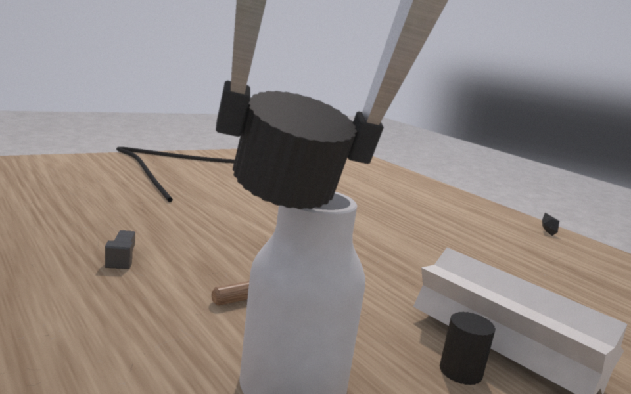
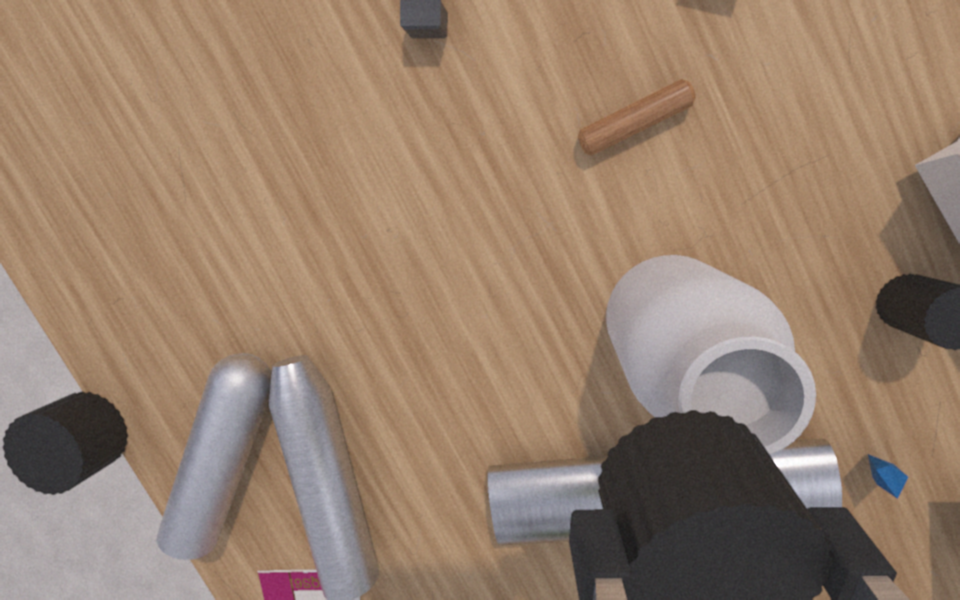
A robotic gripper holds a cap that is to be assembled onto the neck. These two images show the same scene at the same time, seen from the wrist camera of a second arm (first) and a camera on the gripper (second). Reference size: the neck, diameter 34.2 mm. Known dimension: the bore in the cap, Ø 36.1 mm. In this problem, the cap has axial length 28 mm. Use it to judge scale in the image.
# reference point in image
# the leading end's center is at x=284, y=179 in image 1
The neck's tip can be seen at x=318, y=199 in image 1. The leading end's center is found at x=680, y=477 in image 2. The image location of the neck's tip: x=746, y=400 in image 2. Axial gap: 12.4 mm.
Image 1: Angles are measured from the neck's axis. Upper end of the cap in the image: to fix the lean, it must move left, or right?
left

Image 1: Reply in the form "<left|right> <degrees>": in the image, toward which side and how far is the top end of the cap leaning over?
right 9.2

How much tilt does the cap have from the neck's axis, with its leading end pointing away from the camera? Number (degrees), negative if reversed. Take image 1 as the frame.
+12.9

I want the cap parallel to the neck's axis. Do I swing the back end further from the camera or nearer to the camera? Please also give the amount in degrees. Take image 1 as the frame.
further, 12.9°

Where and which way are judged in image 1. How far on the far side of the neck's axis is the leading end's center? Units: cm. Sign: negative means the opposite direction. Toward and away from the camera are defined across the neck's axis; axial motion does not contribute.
-1.9

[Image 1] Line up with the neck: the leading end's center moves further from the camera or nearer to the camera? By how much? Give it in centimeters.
further, 1.9 cm

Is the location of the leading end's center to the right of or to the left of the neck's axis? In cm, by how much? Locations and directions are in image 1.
left, 1.5 cm

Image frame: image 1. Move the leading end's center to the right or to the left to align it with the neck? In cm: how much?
right, 1.5 cm
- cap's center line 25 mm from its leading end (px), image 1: x=301, y=122
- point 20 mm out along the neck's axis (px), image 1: x=324, y=154
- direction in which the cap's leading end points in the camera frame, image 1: [-0.28, 0.83, 0.49]
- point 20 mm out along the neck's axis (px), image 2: x=778, y=434
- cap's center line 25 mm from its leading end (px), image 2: x=720, y=565
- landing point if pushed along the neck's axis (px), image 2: x=669, y=453
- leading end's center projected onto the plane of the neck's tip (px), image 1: x=280, y=208

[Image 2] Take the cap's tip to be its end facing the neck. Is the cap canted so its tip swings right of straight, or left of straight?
Left

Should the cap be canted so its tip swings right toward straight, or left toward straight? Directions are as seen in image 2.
Right

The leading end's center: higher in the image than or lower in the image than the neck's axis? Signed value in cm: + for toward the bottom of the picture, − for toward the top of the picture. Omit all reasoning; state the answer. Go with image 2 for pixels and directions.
+1.6
